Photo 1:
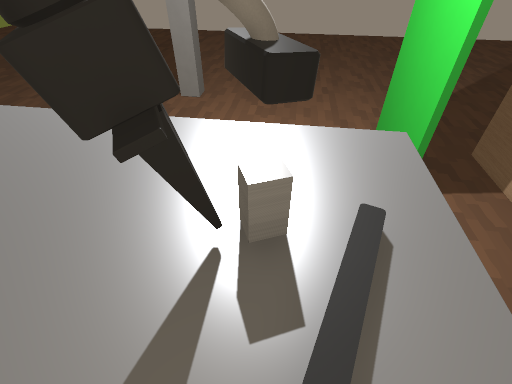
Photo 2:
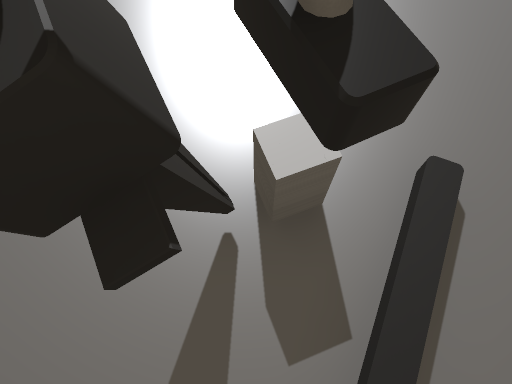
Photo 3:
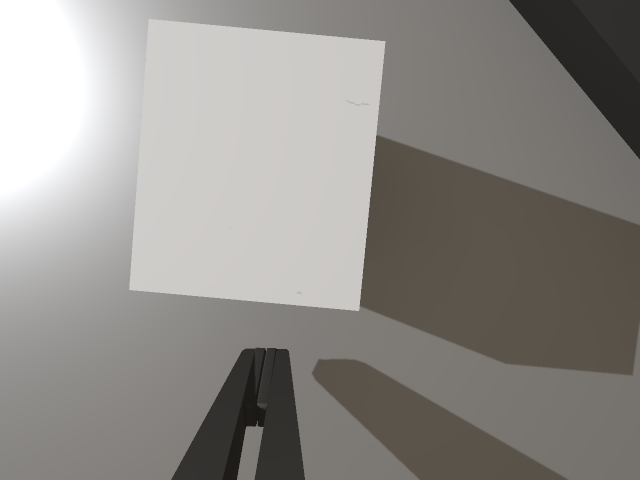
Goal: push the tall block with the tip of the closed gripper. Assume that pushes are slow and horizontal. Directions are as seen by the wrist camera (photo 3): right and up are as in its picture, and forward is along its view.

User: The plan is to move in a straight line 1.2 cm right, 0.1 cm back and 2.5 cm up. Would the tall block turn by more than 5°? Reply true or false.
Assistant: true
